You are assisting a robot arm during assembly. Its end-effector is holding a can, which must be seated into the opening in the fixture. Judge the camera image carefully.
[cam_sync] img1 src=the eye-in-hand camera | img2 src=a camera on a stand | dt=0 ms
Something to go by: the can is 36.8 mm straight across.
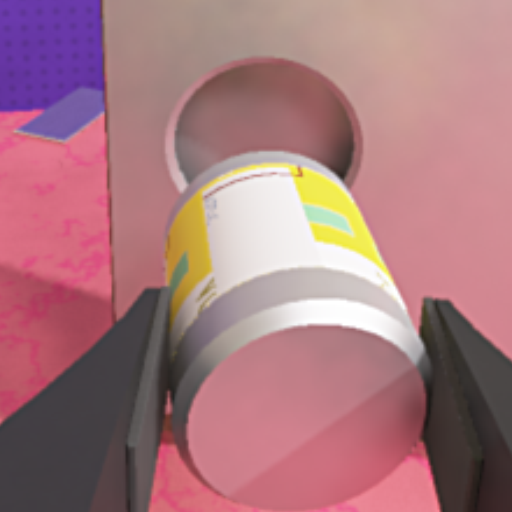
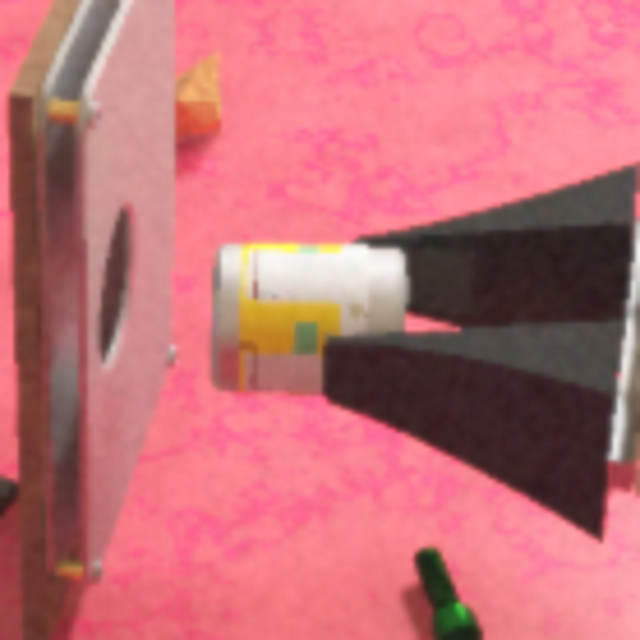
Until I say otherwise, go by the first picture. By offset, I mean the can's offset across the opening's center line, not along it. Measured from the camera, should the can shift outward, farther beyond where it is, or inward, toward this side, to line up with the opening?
Inward
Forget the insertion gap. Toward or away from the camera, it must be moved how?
Toward the camera
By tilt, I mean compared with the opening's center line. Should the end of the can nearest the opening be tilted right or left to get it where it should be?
right
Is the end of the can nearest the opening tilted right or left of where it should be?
left
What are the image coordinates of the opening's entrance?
[263, 149]
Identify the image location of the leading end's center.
[261, 233]
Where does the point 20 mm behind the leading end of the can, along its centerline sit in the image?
[277, 299]
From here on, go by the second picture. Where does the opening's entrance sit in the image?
[118, 286]
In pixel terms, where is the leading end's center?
[212, 317]
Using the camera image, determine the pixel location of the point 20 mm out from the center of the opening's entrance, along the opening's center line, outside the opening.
[197, 296]
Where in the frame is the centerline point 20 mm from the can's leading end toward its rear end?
[294, 319]
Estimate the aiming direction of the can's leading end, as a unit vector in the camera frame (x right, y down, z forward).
[-0.99, -0.03, 0.11]
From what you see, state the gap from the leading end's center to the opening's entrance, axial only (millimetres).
24 mm
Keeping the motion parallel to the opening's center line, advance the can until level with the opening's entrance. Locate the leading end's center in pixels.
[118, 304]
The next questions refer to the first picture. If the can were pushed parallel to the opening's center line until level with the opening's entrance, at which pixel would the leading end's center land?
[262, 172]
